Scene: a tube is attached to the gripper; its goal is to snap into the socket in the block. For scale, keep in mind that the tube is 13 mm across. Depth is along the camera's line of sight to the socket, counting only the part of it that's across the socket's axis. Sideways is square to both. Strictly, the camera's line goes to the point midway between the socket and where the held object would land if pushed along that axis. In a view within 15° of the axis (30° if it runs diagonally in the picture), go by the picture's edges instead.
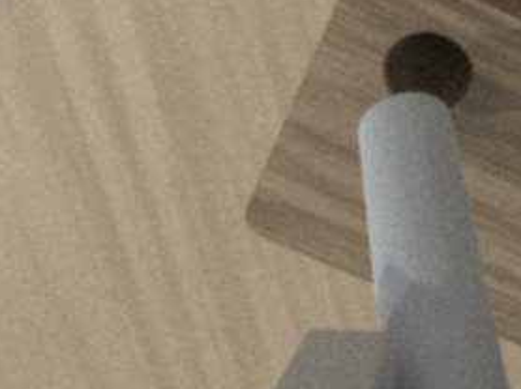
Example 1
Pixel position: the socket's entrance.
(428, 73)
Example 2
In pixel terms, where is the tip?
(405, 126)
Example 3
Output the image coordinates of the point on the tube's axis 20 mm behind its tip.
(423, 239)
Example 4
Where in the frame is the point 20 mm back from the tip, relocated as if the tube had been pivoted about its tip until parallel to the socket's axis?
(365, 209)
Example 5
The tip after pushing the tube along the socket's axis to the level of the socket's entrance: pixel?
(419, 97)
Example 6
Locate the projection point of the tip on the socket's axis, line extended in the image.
(414, 102)
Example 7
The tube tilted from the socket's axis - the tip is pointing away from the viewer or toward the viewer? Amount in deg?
7 degrees toward
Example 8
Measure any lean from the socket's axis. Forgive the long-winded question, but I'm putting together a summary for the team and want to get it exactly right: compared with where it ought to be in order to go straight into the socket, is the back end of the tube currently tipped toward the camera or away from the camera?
Away
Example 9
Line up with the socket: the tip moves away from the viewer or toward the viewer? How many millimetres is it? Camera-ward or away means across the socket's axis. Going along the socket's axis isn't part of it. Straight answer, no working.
4.2 mm toward
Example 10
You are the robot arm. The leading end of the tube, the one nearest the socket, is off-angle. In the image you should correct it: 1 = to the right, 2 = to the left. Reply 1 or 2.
1
